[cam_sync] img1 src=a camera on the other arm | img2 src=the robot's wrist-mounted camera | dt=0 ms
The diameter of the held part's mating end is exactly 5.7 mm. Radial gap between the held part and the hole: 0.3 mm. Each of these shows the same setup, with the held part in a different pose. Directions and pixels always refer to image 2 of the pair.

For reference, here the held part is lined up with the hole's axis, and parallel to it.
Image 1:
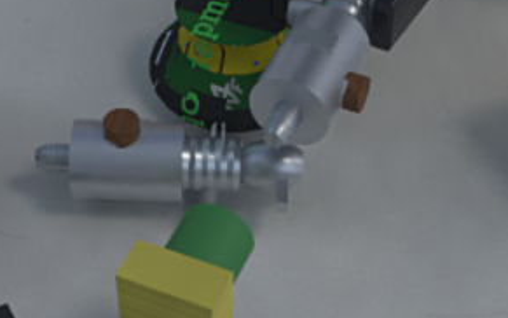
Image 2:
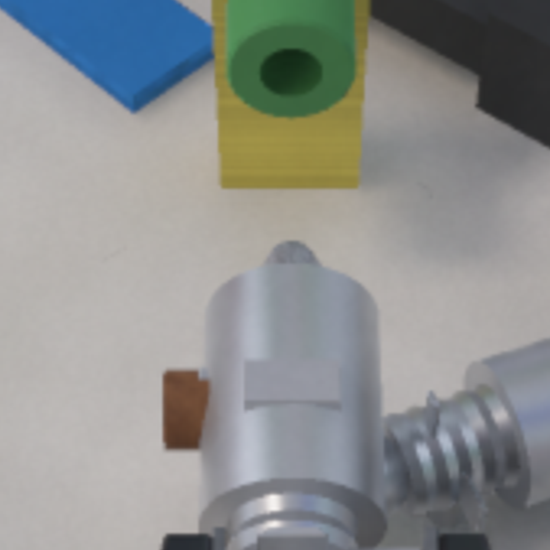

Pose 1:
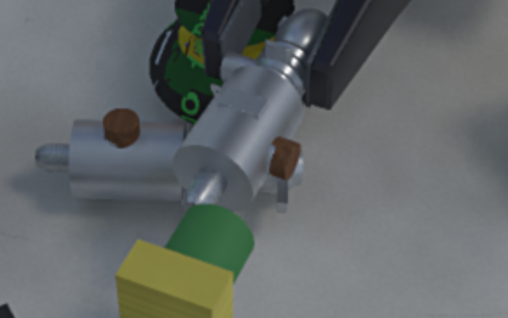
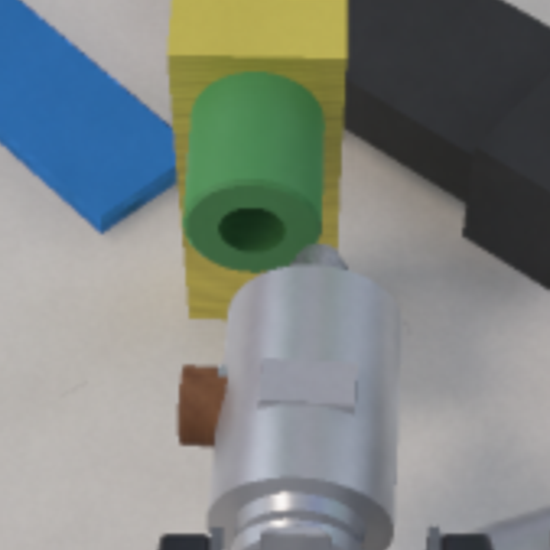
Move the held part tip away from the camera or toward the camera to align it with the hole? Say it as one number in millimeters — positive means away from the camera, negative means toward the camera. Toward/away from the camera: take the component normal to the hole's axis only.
0
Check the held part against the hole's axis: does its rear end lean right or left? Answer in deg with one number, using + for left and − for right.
2
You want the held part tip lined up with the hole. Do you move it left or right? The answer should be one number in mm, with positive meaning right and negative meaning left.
-6
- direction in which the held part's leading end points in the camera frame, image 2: [0.07, -0.87, 0.48]

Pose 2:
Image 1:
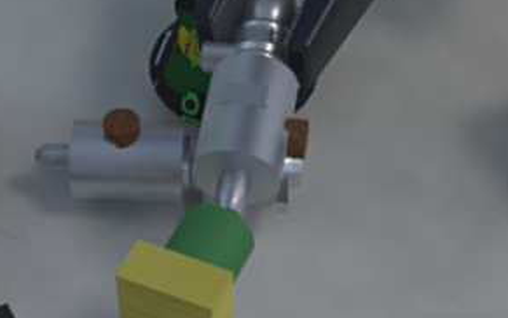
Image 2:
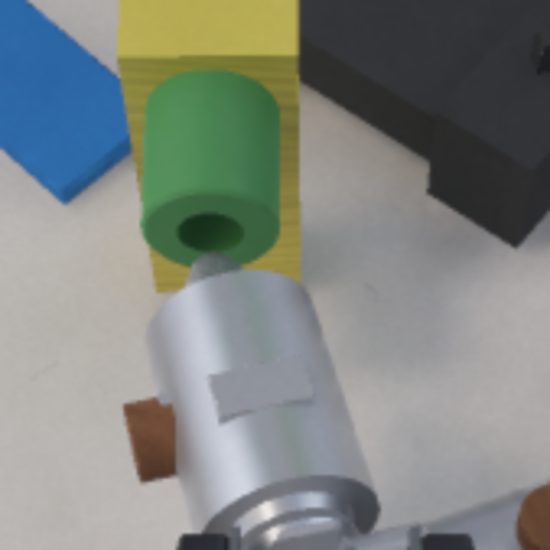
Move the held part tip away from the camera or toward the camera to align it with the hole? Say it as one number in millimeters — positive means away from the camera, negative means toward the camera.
0
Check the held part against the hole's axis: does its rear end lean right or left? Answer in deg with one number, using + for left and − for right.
-14
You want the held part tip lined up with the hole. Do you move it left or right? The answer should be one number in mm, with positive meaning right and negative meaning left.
0
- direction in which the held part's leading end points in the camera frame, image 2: [-0.24, -0.85, 0.47]
